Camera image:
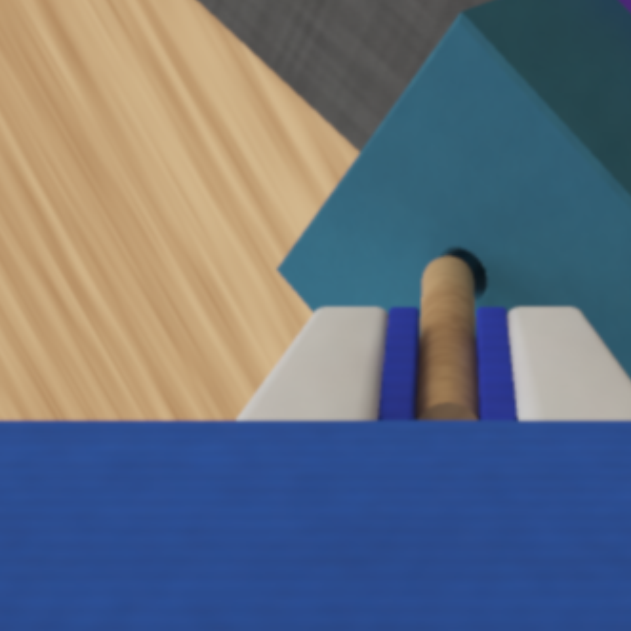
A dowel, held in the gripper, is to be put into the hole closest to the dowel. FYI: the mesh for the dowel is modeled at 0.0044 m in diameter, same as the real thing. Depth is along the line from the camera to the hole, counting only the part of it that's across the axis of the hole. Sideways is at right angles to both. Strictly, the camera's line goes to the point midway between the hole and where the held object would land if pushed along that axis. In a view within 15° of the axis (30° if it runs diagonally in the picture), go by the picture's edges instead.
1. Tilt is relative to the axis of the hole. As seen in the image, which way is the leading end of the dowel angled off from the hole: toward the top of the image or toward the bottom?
top
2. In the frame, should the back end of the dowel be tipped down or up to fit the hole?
up
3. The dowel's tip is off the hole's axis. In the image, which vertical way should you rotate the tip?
Down
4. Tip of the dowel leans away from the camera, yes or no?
Yes
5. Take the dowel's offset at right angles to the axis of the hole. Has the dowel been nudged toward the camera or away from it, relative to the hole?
Toward it
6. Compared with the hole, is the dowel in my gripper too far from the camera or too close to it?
It's too close to the camera.
